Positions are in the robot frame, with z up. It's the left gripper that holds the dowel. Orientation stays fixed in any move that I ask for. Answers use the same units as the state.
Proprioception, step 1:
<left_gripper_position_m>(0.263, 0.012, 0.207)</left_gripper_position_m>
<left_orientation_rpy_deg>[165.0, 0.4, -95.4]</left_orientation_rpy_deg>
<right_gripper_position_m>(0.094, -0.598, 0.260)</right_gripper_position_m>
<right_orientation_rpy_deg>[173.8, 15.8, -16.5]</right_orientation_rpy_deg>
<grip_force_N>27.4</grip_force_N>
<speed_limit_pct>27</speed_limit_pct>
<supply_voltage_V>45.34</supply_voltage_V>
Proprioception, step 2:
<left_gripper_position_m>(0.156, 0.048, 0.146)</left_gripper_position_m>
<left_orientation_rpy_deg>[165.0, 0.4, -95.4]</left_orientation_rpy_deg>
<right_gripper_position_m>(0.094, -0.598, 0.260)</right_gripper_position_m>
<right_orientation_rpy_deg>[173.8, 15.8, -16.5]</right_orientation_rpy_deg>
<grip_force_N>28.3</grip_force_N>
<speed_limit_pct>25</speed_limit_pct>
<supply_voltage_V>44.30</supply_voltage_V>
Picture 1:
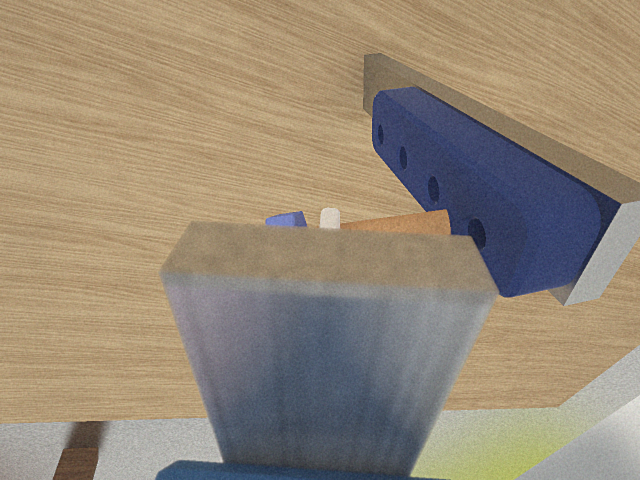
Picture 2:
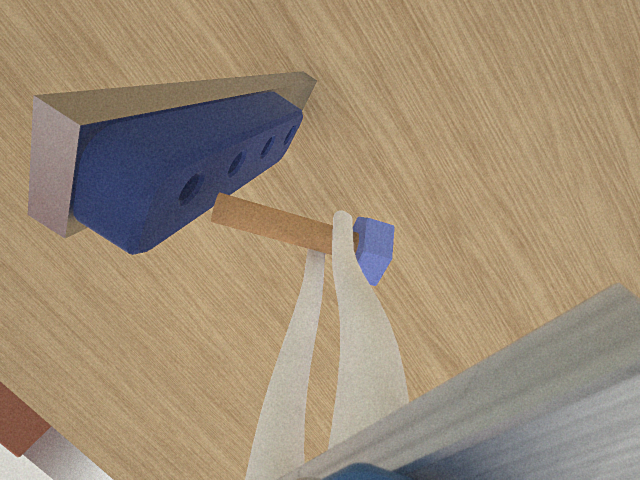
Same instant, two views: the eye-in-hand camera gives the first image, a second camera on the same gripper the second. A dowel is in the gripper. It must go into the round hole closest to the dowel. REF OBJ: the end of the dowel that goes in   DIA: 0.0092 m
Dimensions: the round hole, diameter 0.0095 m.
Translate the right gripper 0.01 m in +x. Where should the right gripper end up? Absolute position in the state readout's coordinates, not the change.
(0.104, -0.598, 0.260)
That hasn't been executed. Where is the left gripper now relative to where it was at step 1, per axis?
(-0.107, 0.036, -0.061)
